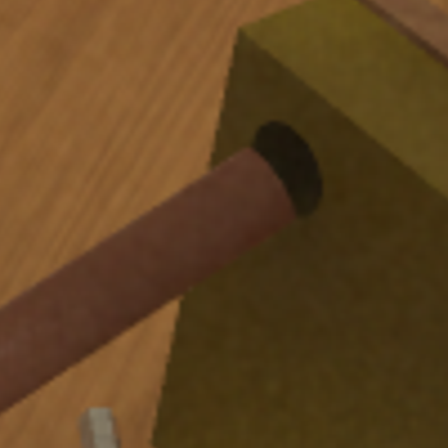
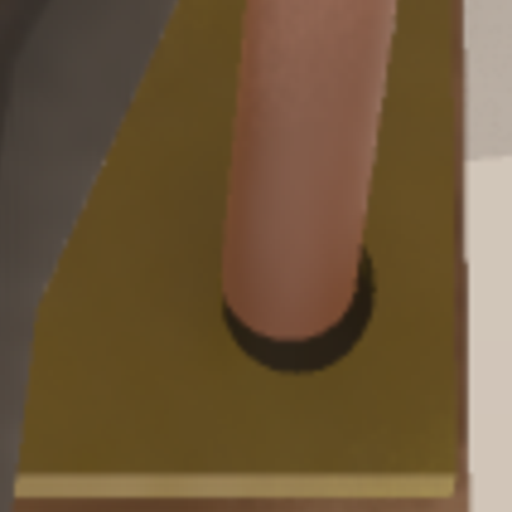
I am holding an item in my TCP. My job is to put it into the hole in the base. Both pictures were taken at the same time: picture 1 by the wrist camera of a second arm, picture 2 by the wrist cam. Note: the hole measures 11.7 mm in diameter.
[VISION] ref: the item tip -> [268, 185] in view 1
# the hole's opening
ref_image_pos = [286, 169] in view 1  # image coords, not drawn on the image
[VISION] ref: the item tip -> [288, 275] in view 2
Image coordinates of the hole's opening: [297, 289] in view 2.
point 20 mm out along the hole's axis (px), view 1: [150, 230]
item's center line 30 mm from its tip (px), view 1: [48, 328]
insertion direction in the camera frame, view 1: [0.81, -0.33, 0.48]
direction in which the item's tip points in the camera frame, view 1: [0.83, -0.53, 0.16]
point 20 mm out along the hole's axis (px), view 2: [289, 239]
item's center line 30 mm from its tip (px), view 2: [317, 29]
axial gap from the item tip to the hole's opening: 3.2 mm
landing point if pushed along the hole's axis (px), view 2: [289, 283]
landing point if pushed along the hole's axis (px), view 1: [289, 175]
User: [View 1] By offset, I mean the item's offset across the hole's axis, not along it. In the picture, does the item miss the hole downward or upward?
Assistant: It misses downward in the picture.
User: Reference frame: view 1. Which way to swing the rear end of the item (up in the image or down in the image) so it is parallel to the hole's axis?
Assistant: up
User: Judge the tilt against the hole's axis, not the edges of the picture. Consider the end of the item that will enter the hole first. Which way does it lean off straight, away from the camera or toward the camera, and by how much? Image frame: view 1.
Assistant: Toward the camera, 20°
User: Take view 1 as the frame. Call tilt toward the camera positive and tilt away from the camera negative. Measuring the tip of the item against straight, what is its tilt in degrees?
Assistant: +20°
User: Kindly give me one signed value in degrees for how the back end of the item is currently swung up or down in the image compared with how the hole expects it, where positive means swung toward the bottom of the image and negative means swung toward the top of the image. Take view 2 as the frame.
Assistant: -21°
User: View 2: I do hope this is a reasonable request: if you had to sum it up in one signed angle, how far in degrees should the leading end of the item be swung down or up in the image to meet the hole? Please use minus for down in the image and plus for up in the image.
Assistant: +21°
